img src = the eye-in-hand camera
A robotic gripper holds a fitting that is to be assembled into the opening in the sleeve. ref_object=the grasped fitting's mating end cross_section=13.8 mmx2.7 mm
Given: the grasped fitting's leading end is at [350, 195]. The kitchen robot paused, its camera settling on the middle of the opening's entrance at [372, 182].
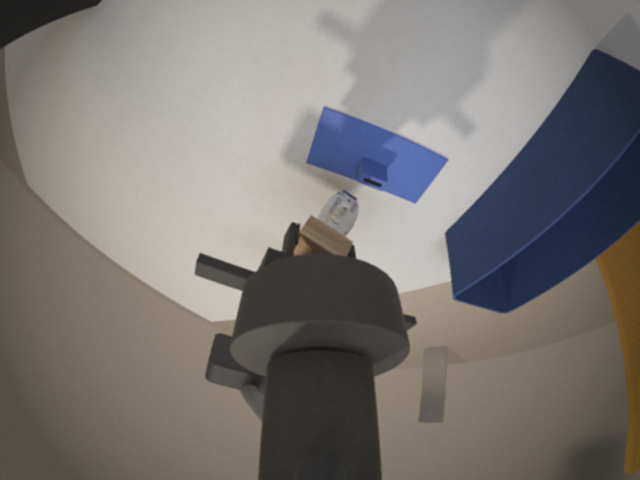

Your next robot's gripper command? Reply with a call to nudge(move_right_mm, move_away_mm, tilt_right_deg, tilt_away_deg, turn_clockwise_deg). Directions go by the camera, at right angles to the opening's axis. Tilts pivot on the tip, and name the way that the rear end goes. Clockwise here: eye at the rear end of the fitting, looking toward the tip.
nudge(16.1, -11.6, 13, 4, -6)
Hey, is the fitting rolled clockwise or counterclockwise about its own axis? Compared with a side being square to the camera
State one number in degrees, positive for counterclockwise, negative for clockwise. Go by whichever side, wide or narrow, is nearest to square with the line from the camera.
-3.3
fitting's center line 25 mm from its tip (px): [338, 214]
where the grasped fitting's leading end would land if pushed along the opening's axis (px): [350, 191]
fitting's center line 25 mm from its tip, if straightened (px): [346, 218]
